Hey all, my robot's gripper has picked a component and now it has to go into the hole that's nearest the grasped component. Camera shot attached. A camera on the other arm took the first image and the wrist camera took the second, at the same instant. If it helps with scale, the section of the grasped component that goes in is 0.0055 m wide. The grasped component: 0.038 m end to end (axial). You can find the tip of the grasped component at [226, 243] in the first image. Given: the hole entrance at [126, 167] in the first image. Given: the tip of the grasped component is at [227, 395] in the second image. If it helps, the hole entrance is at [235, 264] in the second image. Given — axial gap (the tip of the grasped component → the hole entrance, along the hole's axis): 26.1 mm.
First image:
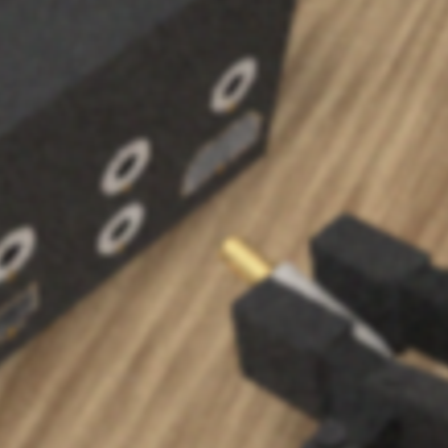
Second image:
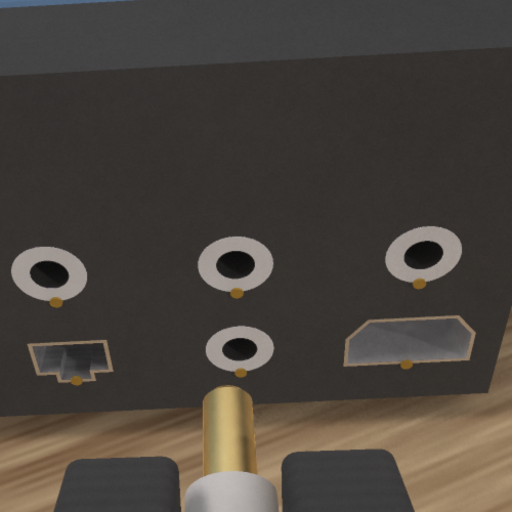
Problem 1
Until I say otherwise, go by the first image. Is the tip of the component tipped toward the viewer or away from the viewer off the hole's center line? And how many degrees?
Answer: 0°
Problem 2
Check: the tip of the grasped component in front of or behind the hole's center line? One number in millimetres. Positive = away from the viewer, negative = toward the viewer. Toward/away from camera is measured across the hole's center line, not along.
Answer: -5.9
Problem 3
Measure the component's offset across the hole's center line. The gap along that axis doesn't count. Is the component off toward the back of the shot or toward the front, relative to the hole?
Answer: Toward the front
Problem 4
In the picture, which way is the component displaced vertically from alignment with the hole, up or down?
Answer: Up
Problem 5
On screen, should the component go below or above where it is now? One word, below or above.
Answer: below
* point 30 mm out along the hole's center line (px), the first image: [246, 269]
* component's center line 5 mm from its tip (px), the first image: [247, 261]
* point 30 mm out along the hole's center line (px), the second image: [248, 458]
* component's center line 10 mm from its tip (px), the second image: [230, 486]
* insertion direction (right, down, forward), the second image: [-0.02, -0.52, 0.85]
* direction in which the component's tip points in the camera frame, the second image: [-0.01, -0.53, 0.85]
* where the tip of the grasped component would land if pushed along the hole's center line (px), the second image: [220, 237]
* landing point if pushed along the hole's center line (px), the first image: [119, 153]
